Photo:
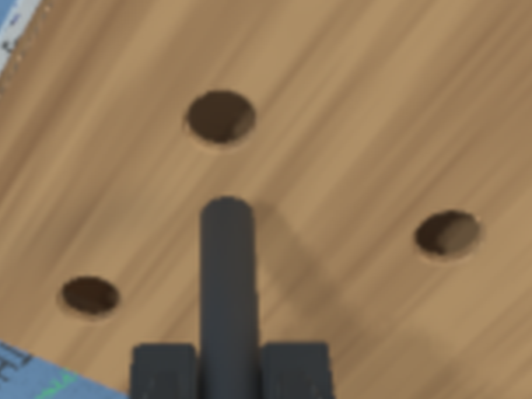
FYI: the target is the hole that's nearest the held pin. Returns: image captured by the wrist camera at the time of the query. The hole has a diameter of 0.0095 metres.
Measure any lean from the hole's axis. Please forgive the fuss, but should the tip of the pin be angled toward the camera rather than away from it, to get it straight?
No

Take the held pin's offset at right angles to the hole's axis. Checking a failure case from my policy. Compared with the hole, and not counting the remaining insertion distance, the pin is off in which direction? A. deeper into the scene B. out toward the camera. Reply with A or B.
A
